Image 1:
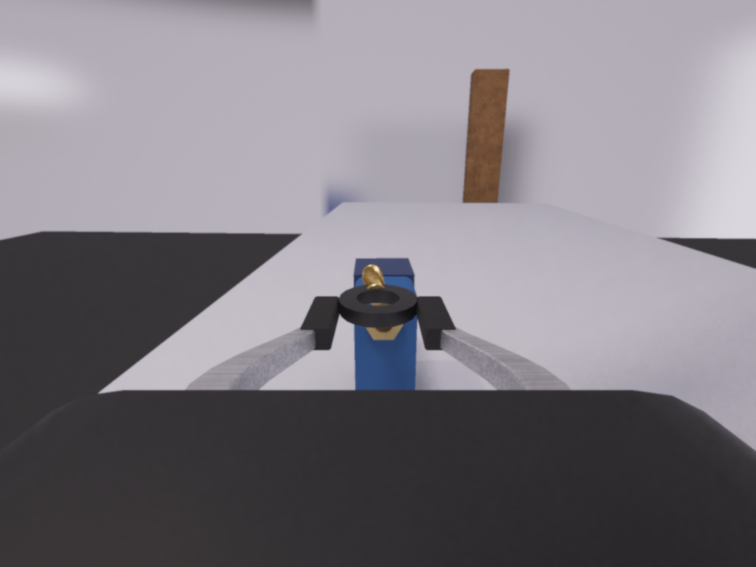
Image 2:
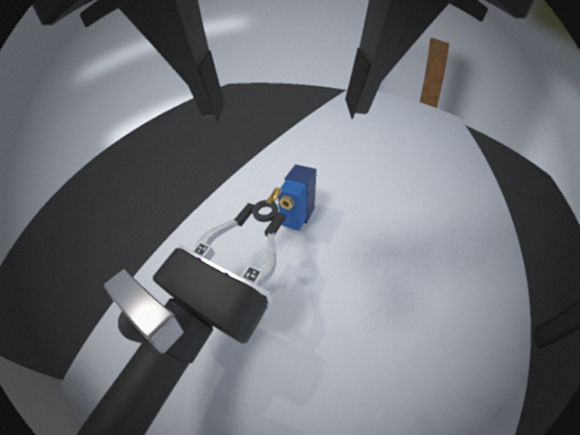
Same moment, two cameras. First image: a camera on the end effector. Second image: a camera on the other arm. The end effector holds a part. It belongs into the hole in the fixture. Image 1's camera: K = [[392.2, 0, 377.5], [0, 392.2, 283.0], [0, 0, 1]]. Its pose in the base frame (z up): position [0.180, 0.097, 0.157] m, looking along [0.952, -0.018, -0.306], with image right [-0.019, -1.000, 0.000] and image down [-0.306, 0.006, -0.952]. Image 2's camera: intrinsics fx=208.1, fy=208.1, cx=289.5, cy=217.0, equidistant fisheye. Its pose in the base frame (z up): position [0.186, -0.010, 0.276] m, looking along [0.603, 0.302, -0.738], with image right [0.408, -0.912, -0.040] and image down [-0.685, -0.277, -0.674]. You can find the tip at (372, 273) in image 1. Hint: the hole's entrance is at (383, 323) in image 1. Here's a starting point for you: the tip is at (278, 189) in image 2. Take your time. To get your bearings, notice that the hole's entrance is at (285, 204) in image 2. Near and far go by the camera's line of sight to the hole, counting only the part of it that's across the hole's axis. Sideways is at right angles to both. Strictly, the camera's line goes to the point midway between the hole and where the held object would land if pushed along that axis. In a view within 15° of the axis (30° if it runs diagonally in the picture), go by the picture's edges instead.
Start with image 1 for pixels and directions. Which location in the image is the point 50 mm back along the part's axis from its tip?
(380, 315)
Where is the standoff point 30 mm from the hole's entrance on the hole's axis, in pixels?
(385, 350)
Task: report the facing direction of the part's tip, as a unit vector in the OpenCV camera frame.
[-0.08, -0.34, 0.94]
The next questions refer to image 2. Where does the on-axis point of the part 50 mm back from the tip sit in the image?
(261, 217)
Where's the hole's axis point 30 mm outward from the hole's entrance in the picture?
(276, 218)
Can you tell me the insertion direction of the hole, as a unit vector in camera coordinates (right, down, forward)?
[0.41, -0.69, 0.60]
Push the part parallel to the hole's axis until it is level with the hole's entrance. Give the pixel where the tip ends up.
(280, 186)
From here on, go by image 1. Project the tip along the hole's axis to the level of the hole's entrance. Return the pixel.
(371, 270)
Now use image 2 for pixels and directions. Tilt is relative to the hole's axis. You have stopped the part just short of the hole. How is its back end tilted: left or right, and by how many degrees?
Right, 4°
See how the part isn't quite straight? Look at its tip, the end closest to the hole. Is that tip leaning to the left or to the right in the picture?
Left
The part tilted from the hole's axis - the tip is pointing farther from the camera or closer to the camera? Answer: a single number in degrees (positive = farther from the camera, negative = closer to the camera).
0
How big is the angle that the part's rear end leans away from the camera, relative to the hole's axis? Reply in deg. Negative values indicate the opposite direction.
0
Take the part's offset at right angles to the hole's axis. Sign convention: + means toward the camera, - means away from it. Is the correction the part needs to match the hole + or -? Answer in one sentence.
The correction is -.
